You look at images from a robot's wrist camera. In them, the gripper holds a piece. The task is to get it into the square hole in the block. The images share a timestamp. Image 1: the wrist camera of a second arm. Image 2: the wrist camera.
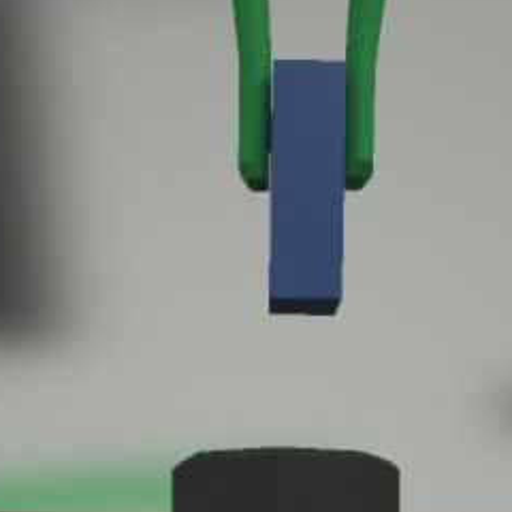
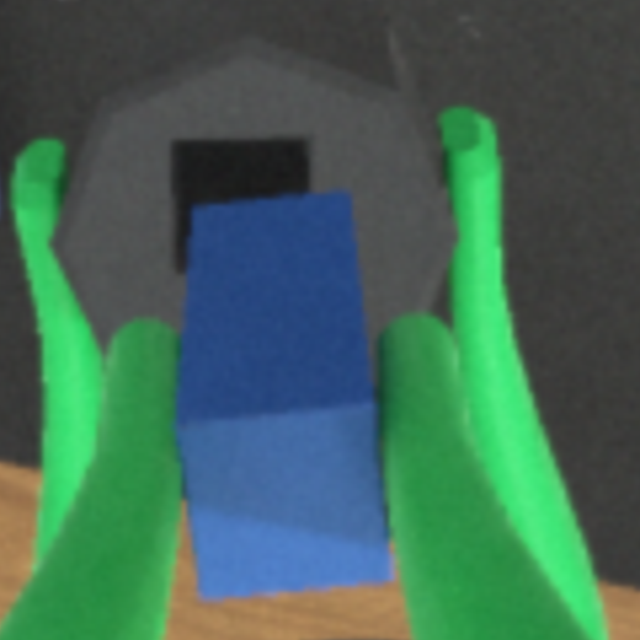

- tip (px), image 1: (303, 307)
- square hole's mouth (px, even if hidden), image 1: (279, 464)
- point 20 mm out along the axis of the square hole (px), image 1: (280, 338)
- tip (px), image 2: (280, 270)
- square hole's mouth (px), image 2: (240, 207)
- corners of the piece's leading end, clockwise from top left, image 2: (193, 206), (349, 188), (365, 334), (213, 350)
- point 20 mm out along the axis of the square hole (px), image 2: (234, 279)
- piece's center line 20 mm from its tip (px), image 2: (282, 385)
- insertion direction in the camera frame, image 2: [0.04, -0.31, 0.95]
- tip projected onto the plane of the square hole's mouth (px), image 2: (282, 178)
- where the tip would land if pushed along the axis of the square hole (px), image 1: (302, 465)
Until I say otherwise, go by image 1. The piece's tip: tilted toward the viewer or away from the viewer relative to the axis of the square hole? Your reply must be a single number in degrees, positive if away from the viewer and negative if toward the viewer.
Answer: +4
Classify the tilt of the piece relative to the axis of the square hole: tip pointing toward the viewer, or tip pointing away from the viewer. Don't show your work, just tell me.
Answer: away
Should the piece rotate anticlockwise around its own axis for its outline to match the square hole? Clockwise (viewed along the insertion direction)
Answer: no
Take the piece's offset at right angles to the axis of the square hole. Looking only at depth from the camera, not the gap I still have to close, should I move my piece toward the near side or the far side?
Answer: Toward the near side.
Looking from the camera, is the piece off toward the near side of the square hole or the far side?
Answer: Far side
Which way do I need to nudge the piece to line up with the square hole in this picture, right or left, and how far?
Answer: Left, 3.7 mm
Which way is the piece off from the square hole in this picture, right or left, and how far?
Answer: Right, 3.7 mm
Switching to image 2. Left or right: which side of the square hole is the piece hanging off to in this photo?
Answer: right
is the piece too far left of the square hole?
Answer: no
